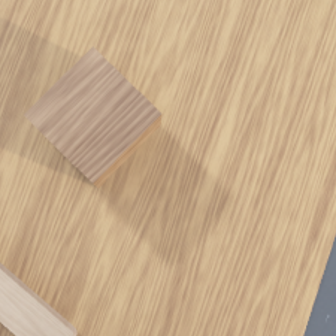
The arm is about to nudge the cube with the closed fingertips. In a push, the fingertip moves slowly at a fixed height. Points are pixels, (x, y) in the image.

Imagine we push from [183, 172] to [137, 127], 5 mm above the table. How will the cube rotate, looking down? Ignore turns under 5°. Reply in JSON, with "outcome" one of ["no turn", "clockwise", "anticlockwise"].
{"outcome": "anticlockwise"}
